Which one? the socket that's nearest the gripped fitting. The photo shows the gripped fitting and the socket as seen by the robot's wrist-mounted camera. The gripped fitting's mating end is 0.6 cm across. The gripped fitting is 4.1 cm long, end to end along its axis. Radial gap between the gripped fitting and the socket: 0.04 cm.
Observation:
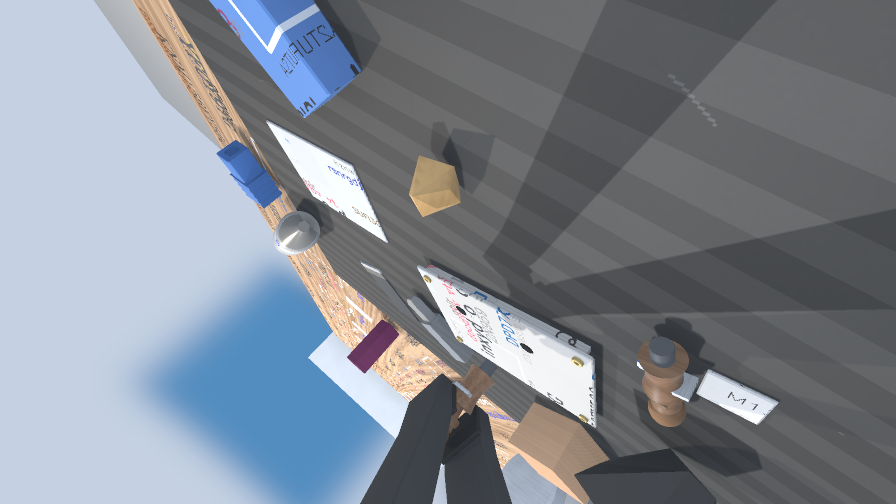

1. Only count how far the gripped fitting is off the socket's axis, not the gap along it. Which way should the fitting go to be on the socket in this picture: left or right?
right
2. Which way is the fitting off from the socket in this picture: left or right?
left
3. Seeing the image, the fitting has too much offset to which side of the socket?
The left
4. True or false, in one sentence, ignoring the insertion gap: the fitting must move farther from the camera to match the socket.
True, it must move farther from the camera.
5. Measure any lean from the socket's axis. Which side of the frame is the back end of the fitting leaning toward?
Left
